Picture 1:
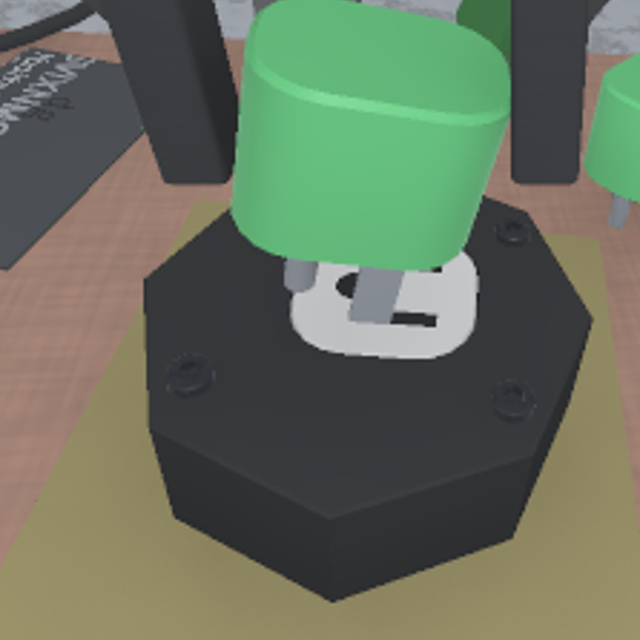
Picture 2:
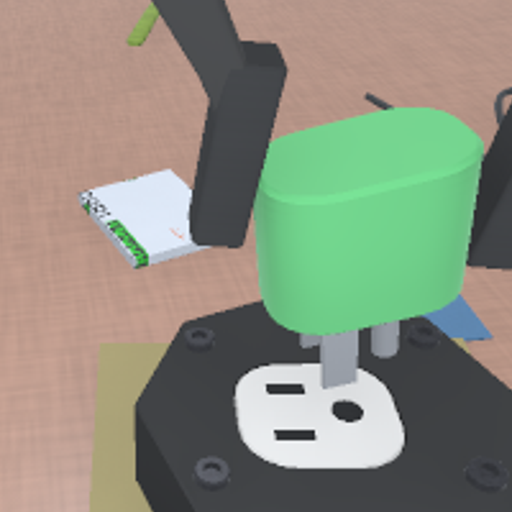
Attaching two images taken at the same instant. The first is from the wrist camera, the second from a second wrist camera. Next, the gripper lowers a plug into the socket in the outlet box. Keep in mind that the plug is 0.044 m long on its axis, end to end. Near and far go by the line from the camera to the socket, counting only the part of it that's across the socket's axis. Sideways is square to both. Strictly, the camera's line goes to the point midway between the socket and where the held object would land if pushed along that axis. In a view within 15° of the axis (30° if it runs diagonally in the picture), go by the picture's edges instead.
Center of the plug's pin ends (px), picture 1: [337, 286]
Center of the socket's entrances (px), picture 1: [388, 288]
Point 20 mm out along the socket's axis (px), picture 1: [391, 200]
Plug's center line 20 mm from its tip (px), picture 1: [357, 193]
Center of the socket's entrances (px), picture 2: [316, 411]
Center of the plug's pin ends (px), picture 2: [353, 357]
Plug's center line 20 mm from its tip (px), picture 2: [356, 274]
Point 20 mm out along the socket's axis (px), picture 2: [334, 333]
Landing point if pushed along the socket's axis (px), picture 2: [346, 384]
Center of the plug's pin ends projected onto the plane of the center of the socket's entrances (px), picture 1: [337, 317]
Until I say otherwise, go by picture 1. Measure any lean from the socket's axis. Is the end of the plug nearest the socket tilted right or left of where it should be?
left
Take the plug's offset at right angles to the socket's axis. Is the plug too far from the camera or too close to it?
Too close to the camera, by 6.3 mm.
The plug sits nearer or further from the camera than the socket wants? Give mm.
Nearer, 6.3 mm.
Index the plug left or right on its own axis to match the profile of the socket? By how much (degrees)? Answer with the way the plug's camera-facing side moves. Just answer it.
8° left
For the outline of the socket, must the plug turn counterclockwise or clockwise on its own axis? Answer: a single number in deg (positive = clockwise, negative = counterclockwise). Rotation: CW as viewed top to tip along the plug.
8
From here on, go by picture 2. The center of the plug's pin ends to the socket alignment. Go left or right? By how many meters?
0.0044 m left
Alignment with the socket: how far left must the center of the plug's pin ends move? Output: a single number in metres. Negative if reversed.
0.0044
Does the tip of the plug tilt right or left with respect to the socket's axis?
Right
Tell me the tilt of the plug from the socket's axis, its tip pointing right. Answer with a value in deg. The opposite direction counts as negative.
9
